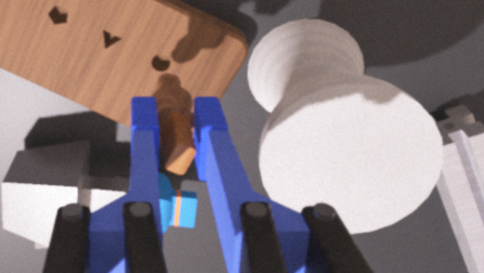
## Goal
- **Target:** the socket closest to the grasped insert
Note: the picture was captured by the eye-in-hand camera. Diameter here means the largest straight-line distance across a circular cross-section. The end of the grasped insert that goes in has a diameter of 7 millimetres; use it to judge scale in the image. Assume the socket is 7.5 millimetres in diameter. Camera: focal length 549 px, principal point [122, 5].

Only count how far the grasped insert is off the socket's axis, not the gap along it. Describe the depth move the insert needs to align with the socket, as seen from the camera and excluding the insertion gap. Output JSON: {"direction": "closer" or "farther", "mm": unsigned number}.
{"direction": "closer", "mm": 2}
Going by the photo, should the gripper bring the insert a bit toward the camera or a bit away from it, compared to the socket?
A bit toward the camera, 2 mm.
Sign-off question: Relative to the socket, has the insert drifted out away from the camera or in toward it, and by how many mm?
Out away from the camera, 2 mm
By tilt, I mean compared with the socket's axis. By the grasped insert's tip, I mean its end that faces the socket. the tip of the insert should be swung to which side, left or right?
right
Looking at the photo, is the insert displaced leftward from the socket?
No
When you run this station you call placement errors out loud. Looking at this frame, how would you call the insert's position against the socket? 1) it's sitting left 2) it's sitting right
2
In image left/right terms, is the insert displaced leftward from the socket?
No
